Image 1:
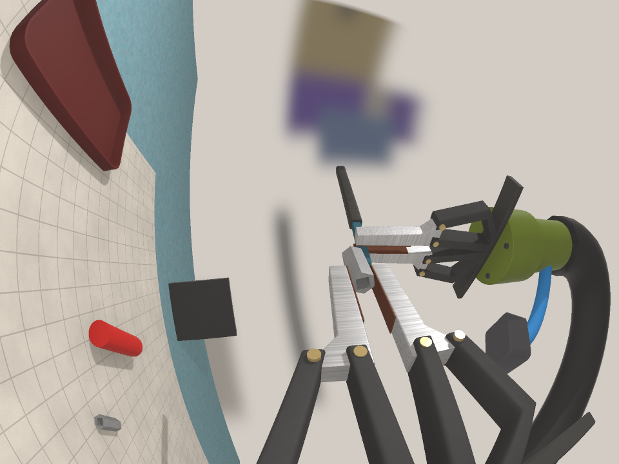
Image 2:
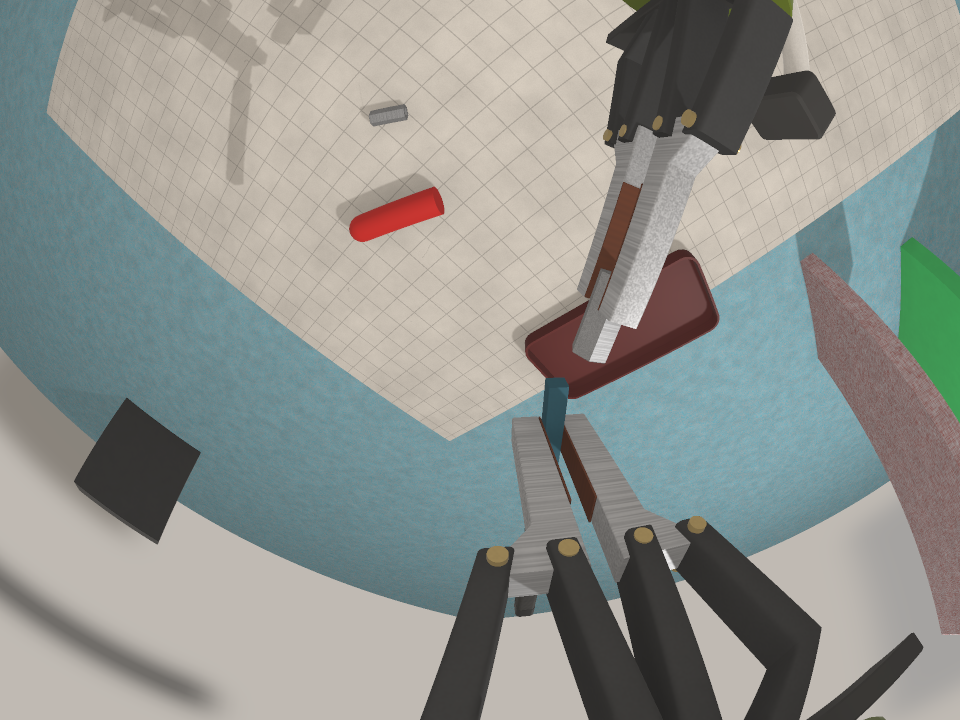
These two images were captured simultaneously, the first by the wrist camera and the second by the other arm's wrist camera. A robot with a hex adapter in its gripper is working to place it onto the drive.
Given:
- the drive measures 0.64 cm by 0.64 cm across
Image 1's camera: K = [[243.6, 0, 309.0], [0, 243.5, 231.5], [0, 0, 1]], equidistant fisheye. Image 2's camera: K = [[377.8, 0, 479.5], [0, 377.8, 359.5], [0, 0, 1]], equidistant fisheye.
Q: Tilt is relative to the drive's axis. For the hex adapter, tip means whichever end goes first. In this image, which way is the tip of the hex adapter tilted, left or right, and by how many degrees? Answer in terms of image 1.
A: Left, 6 degrees

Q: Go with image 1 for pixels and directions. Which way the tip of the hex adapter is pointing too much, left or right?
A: It points too much to the left.

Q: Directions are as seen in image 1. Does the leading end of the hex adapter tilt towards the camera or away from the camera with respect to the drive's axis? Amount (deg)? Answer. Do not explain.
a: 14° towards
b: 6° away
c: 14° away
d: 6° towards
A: c

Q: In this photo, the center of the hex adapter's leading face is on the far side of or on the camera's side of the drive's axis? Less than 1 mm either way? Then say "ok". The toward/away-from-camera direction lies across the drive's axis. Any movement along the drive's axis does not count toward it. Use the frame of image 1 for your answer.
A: camera's side

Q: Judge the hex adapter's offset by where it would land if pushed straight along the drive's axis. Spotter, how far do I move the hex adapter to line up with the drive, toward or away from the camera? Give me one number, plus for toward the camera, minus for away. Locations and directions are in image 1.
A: -16.6 mm

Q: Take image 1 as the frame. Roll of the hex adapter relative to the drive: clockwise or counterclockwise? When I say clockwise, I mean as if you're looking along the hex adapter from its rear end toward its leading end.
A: counterclockwise

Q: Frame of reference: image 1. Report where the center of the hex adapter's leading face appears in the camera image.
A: (352, 255)

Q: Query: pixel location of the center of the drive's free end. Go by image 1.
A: (366, 265)

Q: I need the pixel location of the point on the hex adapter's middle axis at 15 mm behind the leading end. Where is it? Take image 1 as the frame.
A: (357, 268)

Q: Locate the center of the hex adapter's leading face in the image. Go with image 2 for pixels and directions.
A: (588, 354)

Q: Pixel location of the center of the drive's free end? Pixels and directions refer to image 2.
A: (557, 382)

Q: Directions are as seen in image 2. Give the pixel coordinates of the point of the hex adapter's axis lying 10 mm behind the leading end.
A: (598, 328)

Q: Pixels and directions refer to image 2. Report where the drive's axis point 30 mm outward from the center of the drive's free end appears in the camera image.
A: (565, 288)

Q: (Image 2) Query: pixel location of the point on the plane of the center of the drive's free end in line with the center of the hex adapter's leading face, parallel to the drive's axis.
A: (586, 364)

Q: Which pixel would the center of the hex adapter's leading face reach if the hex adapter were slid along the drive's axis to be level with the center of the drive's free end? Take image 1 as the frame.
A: (351, 251)
